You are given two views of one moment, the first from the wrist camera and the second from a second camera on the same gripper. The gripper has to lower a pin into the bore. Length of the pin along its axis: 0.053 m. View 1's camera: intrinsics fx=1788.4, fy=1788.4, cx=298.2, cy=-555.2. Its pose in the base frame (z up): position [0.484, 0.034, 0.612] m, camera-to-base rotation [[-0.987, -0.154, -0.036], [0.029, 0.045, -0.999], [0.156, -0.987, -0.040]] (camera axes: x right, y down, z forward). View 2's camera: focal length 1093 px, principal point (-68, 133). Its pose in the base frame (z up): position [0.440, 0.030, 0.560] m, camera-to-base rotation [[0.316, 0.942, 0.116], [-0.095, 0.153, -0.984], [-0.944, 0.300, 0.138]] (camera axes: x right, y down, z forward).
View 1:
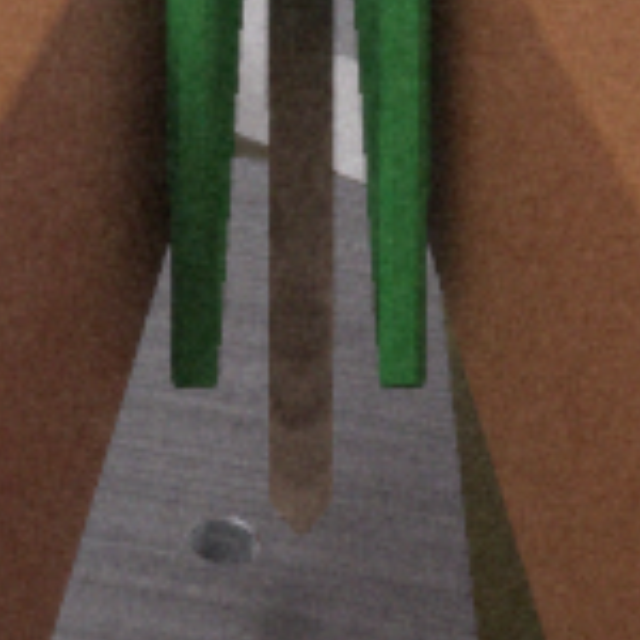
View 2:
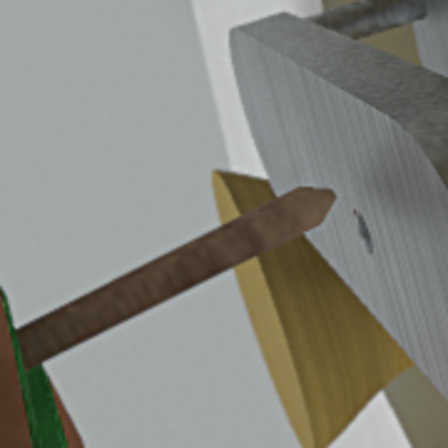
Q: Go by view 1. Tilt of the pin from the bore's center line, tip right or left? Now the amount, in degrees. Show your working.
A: Tip at (301, 529)
30 mm back along its center line: (301, 76)
If it were straight, that would be at (376, 61)
The difference has a component of 72.4 px left
At about 16.47 px/mm, that's 72.4 / 16.47 = 4.4 mm
Its tail end leans asin(4.4 / 30) = 8° that way, so its tip points right
Answer: right, 8°

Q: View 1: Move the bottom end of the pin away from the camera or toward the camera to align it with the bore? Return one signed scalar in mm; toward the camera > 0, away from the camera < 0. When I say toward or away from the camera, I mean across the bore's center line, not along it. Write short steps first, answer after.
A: View 1: tip at (301, 529), bore at (224, 539)
View 2: tip at (333, 193), bore at (363, 231)
Let g be the gap along the axis, d the offset away from view 1's camera, and s the offset to the right in view 1
s ≈ 4.6 mm
In view 1 it looks 1.3 mm out along the axis: 0.83 g + 0.55 d - 0.01 s = 1.3
In view 2 it looks 1.3 mm out along the axis: 0.98 g + 0.18 d - 0.08 s = 1.3
Solving: g = 1.7 mm, d = -0.2 mm
Answer: -0.2

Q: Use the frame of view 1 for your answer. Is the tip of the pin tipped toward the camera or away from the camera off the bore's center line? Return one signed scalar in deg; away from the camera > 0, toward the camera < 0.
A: +6

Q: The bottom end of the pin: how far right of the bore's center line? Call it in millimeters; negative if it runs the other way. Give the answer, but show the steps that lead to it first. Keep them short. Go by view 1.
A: Tip at (301, 529), bore at (224, 539)
Gap along the axis ≈ 1.8 mm
Pushed straight in, it lands at (296, 556)
Its miss has a component of 74.4 px right
Scale that way ≈ 16.04 px/mm
Offset = 74.4 / 16.04 = 4.6 mm
Answer: +4.6
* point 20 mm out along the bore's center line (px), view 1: (273, 230)
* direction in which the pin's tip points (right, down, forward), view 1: [0.00, 0.99, 0.14]
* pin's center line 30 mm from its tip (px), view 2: (49, 335)
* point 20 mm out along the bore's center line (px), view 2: (159, 290)
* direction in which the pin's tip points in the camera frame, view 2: [0.89, -0.46, -0.06]
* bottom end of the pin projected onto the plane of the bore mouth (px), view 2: (352, 188)

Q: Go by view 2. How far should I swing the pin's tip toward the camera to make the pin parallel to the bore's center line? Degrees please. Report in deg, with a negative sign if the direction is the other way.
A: +2

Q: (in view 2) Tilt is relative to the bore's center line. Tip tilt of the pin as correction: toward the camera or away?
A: As correction, the tip should be tilted 2° toward the camera.
